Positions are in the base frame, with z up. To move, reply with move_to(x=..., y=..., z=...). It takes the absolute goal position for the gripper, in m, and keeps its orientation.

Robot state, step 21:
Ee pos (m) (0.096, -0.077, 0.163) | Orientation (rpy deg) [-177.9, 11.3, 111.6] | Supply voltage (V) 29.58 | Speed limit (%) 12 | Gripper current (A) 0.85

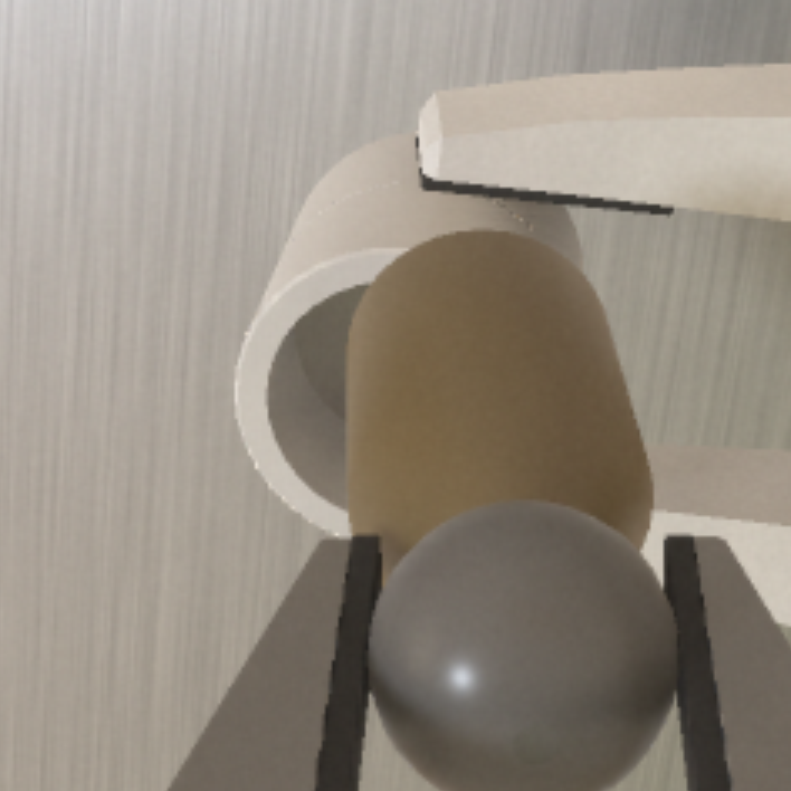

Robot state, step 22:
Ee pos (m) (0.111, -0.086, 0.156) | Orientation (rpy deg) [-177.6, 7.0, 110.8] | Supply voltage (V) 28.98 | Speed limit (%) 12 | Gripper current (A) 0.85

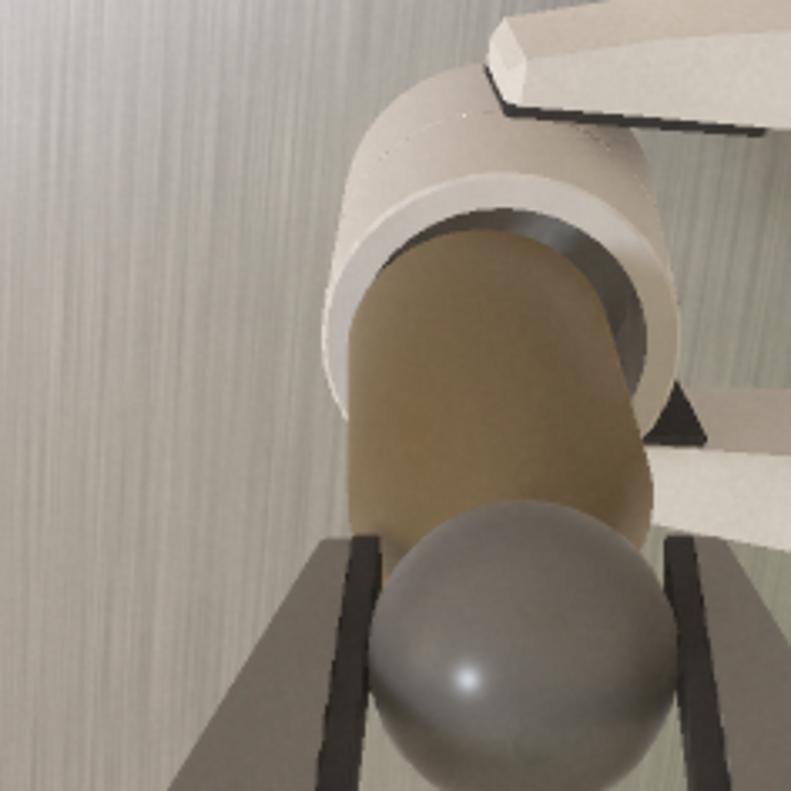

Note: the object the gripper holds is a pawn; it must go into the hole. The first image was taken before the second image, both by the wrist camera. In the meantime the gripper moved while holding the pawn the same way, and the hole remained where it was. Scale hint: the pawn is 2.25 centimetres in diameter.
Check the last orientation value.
[-177.6, 7.0, 110.8]

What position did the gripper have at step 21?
(0.096, -0.077, 0.163)

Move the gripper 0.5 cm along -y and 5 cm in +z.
move_to(x=0.111, y=-0.091, z=0.206)
